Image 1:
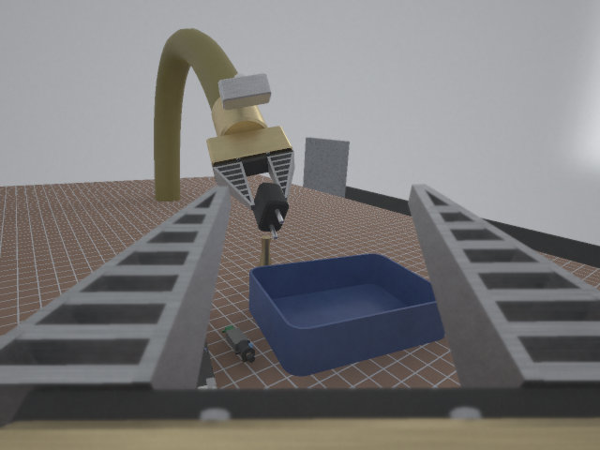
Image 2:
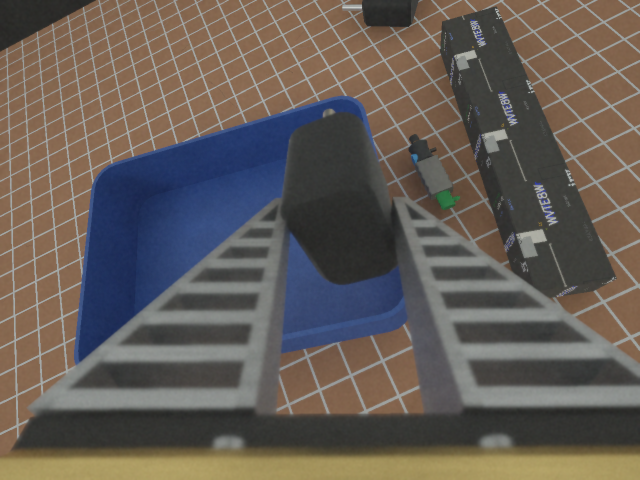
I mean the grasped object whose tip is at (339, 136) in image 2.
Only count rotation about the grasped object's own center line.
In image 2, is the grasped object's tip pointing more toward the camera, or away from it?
away

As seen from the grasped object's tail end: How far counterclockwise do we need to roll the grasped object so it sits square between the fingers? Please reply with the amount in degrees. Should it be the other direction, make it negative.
-22

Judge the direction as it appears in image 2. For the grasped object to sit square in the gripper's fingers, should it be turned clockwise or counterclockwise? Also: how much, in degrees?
22° clockwise
